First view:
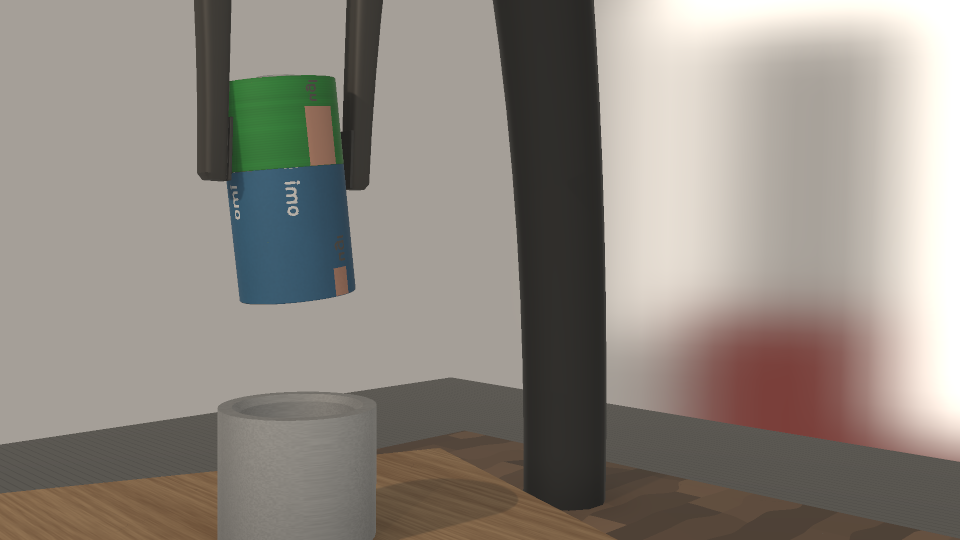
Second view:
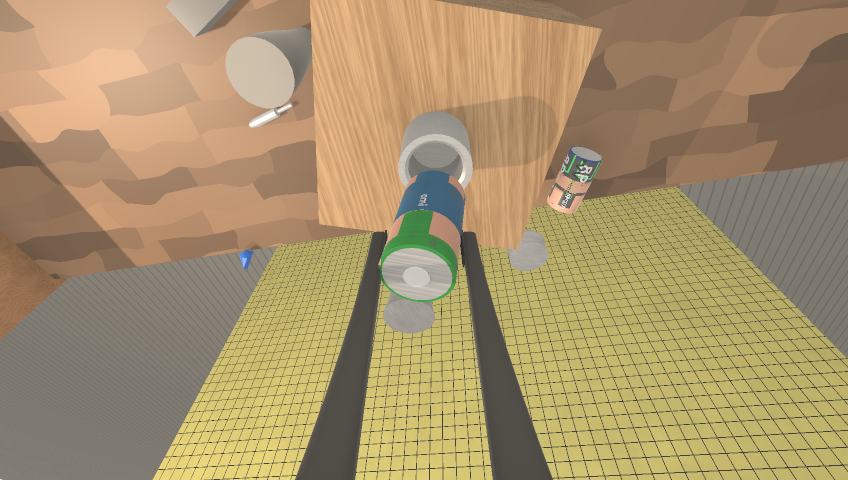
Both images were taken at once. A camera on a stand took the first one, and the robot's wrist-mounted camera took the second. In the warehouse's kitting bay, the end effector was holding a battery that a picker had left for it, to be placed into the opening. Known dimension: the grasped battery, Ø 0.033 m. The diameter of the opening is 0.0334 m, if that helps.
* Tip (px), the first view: (298, 295)
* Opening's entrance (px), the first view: (298, 405)
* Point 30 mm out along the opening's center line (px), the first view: (298, 301)
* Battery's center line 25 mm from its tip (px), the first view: (289, 209)
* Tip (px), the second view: (434, 197)
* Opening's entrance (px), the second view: (435, 169)
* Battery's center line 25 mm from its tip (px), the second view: (428, 224)
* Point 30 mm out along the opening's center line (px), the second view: (435, 195)
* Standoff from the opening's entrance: 31.8 mm
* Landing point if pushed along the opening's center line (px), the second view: (435, 169)
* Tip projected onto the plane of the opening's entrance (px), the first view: (298, 405)
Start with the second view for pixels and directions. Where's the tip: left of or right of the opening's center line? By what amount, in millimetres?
0.1 mm left
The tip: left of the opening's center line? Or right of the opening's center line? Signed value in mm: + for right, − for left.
-0.1
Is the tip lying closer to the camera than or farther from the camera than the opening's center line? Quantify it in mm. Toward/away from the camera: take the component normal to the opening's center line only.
0.1 mm farther
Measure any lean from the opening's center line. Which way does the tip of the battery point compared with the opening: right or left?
Right
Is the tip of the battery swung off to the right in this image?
Yes.
